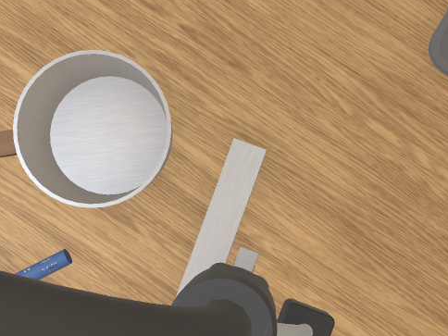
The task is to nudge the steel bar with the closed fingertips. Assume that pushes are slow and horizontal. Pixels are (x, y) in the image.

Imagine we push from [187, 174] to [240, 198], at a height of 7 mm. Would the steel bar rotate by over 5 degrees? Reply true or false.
true
